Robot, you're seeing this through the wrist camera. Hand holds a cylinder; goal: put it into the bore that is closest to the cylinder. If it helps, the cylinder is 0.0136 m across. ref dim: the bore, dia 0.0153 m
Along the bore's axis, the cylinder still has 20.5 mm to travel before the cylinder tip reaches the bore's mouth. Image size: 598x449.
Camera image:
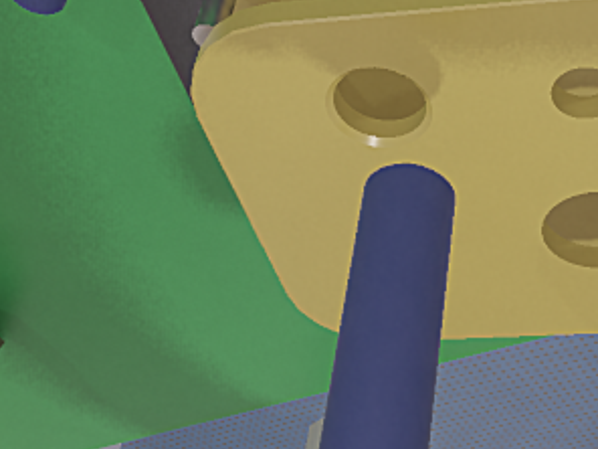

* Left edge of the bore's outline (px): (332, 100)
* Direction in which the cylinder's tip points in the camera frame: [0.06, -0.82, 0.57]
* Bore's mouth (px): (379, 108)
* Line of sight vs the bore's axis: 44°
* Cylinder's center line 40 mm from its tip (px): (378, 422)
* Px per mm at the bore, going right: 6.2
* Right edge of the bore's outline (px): (425, 117)
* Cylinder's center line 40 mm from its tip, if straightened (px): (378, 422)
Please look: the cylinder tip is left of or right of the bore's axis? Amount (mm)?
Right, 6.7 mm
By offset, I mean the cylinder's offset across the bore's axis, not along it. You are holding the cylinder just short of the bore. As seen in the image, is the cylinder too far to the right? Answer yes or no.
Yes
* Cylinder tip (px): (410, 187)
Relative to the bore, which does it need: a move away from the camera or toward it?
away
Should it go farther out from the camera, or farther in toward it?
Farther out from the camera, 5.4 mm.
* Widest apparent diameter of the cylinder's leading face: 71 px
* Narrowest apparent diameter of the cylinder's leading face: 47 px
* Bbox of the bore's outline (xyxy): [332, 72, 425, 142]
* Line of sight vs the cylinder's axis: 48°
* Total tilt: 0°
